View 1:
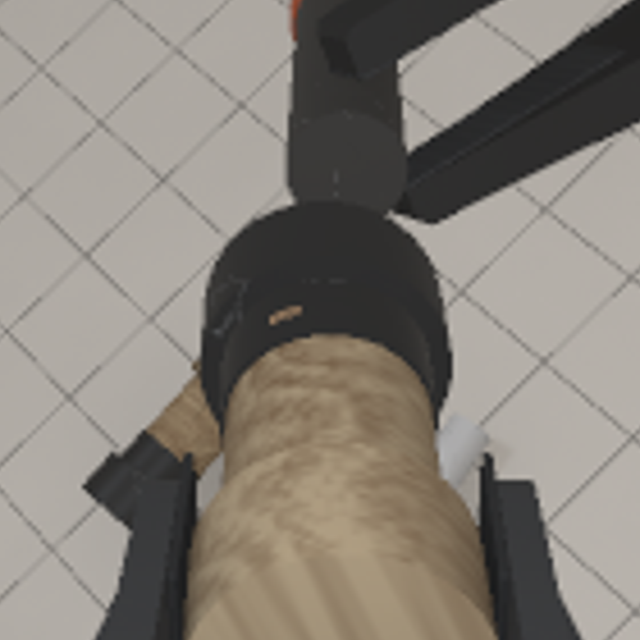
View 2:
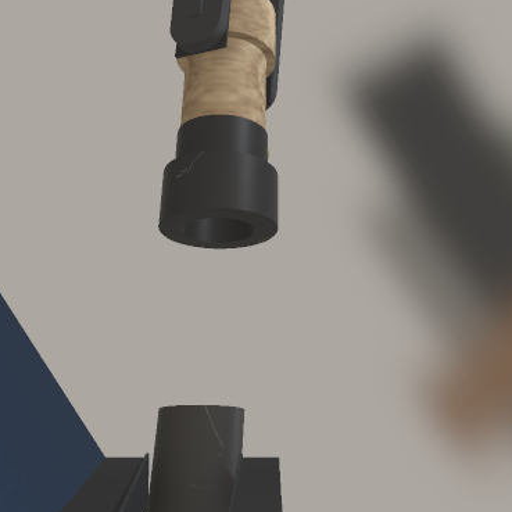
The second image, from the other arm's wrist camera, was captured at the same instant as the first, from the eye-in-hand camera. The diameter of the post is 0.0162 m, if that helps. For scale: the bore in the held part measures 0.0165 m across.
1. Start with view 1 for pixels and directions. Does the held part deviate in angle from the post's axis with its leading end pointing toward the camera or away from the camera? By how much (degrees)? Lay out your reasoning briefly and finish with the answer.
If it were straight, the held part would be seen about 27° from end-on
It's seen about 29° from end-on
Its tail end leans 29 - 27 = 2° away from the camera, so its leading end points toward the camera
So: 2 degrees toward
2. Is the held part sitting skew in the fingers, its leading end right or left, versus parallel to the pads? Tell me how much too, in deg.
2 degrees left
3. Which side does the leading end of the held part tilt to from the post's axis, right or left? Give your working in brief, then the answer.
Leading end at (323, 309)
50 mm back along its center line: (337, 587)
If it were straight, that would be at (319, 575)
The difference has a component of 18.3 px right
At about 11.62 px/mm, that's 18.3 / 11.62 = 1.6 mm
Its tail end leans asin(1.6 / 50) = 2° that way, so its leading end points left
So: left
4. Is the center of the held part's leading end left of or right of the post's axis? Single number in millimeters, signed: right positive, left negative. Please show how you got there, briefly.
Leading end at (323, 309), post at (346, 171)
Gap along the axis ≈ 37.5 mm
Pushed straight on, it lands at (325, 179)
Its miss has a component of 21.0 px left
Scale that way ≈ 7.58 px/mm
Offset = 21.0 / 7.58 = 2.8 mm
So: -2.8
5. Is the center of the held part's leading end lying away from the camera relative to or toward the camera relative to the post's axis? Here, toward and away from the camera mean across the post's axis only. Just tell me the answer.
away
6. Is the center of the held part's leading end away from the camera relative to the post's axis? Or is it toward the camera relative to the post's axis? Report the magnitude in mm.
1.2 mm away
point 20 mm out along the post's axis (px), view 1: (347, 234)
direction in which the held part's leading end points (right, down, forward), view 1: [-0.04, -0.58, 0.81]
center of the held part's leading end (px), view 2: (219, 230)
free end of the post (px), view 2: (202, 409)
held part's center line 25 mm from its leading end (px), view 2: (223, 134)
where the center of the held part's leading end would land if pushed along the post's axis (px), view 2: (203, 410)
